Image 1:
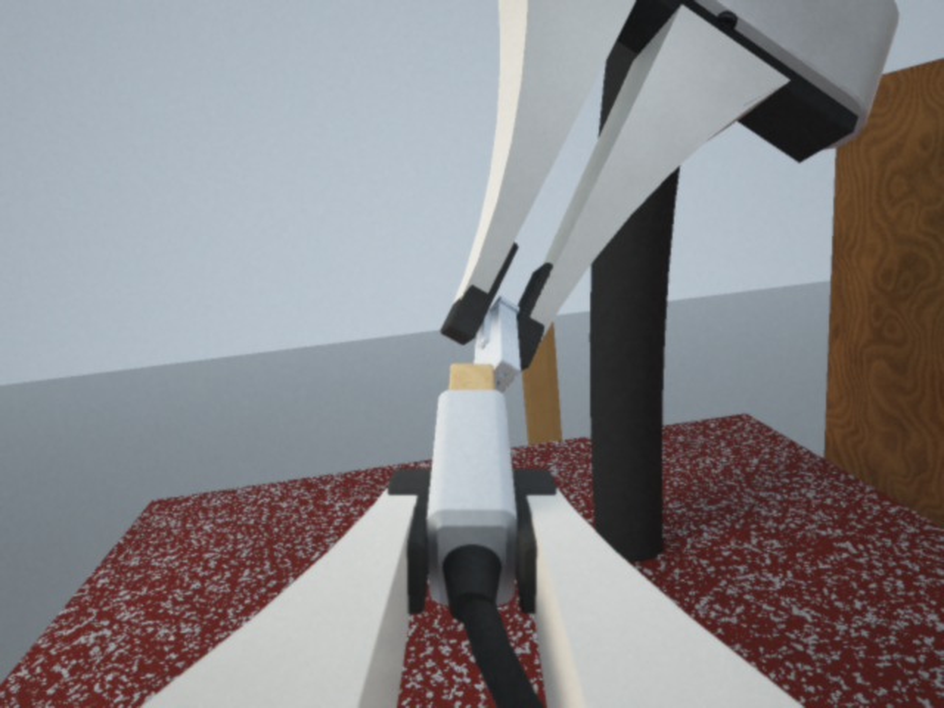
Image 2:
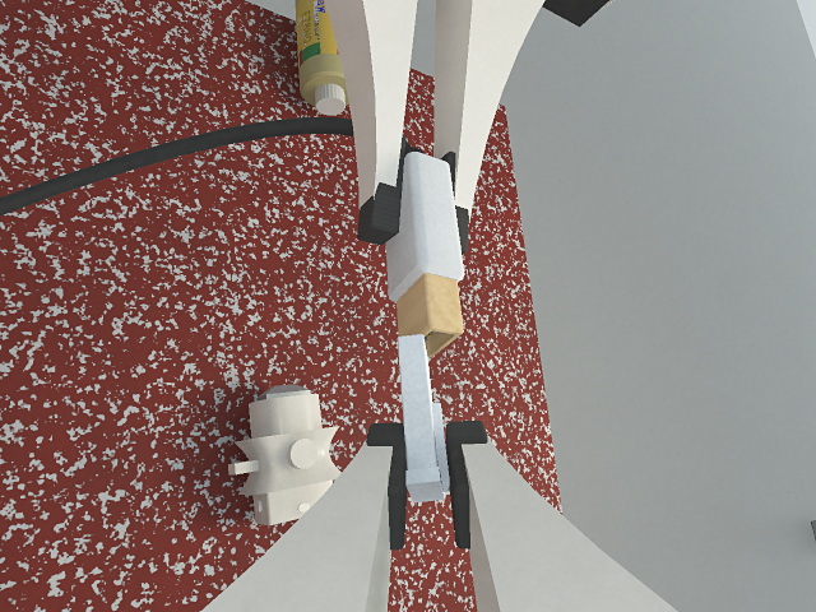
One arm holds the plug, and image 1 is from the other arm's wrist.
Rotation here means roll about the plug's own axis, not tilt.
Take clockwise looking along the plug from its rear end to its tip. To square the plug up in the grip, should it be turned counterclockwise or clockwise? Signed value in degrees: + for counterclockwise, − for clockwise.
-4
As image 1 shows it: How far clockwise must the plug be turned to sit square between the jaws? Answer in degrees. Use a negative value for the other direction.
-4
